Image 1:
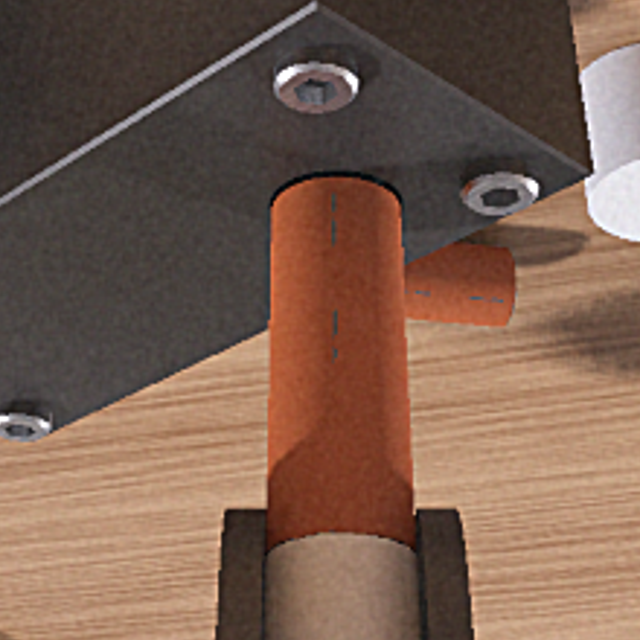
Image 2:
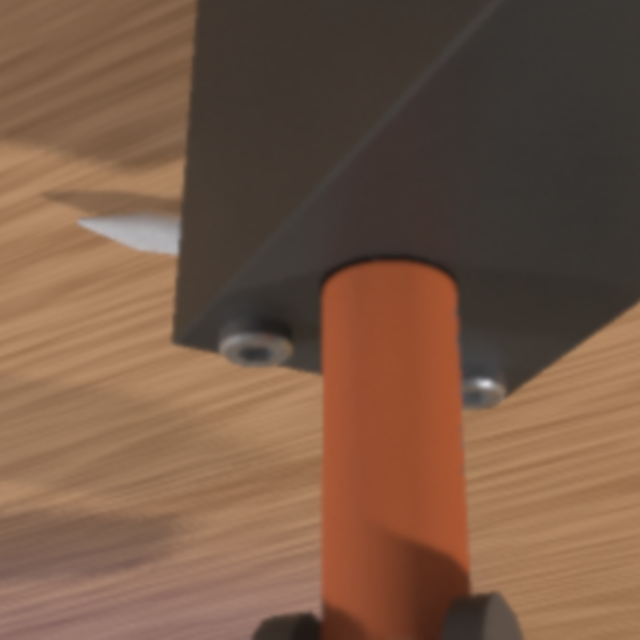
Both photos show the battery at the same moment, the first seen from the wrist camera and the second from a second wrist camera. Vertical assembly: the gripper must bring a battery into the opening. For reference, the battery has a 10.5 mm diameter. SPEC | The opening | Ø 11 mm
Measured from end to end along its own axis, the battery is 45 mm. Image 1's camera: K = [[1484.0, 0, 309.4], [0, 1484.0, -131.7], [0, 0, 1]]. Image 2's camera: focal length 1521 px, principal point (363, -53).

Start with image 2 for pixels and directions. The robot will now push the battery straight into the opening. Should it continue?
Yes. It's lined up and straight, so guide it straight in.
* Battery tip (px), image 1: (335, 207)
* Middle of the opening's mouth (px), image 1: (336, 206)
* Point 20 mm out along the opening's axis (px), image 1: (339, 448)
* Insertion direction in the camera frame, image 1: [0.00, -0.73, 0.69]
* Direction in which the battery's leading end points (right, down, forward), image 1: [0.00, -0.73, 0.69]
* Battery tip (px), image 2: (389, 289)
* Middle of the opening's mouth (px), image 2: (388, 287)
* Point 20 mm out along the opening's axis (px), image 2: (394, 543)
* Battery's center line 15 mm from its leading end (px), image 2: (393, 476)
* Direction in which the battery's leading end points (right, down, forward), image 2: [-0.01, -0.77, 0.64]
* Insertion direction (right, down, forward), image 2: [-0.01, -0.77, 0.64]
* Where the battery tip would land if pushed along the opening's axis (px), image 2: (389, 287)
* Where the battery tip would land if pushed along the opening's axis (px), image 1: (335, 205)
